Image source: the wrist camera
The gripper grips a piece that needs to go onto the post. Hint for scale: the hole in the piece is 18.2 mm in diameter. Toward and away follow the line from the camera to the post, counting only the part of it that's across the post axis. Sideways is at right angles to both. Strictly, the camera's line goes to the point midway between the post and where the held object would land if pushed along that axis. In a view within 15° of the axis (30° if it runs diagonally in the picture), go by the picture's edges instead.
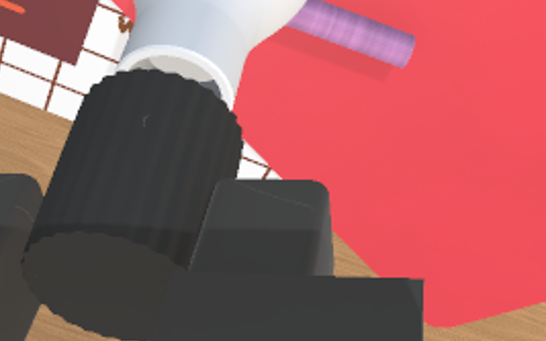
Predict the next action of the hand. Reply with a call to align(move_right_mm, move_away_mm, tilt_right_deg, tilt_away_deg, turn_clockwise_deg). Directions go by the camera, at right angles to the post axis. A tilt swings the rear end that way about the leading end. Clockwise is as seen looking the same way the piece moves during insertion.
align(-0.1, -0.1, 0, 0, 0)
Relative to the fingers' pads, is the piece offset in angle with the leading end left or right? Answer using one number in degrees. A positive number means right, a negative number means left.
1
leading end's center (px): [160, 131]
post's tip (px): [172, 94]
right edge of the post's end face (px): [230, 113]
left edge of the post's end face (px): [113, 75]
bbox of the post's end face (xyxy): [112, 46, 232, 137]
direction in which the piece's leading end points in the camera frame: [0.02, -0.76, 0.65]
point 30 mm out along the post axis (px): [117, 275]
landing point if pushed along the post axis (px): [172, 95]
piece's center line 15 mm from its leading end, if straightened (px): [133, 221]
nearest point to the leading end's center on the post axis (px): [160, 130]
